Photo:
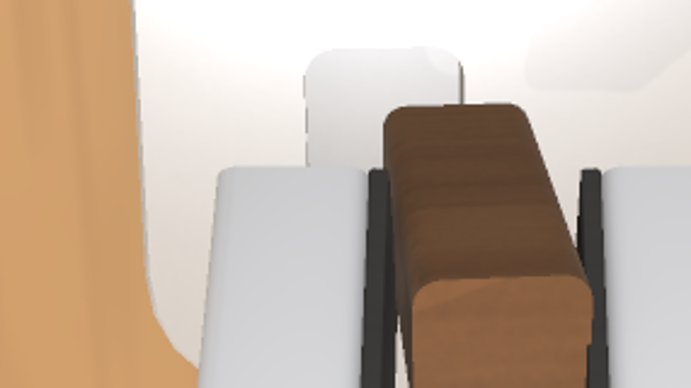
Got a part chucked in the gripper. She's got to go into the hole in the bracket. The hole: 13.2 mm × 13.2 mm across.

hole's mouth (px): (385, 126)
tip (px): (456, 172)
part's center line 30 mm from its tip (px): (499, 347)
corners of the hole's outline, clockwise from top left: (303, 49), (463, 45), (466, 200), (308, 205)
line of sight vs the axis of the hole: 11°
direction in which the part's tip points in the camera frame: [-0.11, -0.39, 0.92]
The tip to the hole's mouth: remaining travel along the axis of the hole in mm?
Hard to tell from nearly end-on: probably 5 to 22 mm. A side view would settle it.
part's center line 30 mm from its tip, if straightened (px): (488, 273)
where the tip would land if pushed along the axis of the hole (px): (449, 151)
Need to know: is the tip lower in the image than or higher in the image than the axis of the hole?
lower
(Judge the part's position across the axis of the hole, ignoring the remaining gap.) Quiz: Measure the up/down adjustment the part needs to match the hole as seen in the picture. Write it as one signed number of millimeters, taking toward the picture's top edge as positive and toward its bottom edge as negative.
+2 mm
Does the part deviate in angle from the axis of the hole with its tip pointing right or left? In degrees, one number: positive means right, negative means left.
-1
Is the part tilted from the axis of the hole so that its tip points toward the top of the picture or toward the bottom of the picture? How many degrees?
up, 10°
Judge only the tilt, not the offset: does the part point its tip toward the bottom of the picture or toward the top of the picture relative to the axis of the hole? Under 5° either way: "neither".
up
